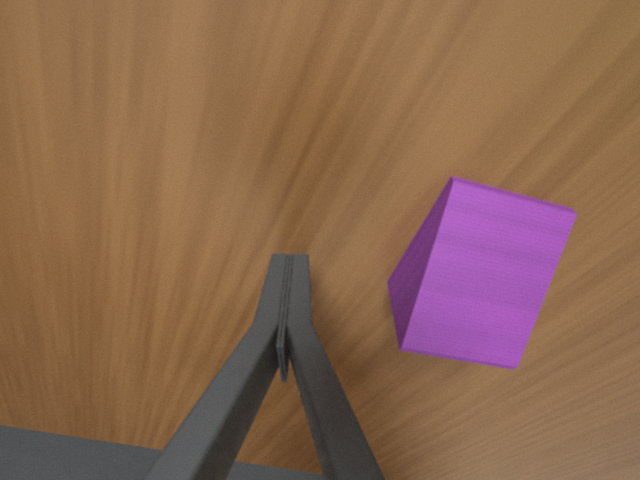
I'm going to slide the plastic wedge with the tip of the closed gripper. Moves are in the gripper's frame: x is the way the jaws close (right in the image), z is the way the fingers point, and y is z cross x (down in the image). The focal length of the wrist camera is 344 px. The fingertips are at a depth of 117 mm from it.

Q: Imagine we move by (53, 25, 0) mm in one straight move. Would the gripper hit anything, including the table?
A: Yes.

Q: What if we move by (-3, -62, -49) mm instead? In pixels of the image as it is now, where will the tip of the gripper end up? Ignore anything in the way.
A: (204, 213)

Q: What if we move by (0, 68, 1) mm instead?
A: (298, 372)
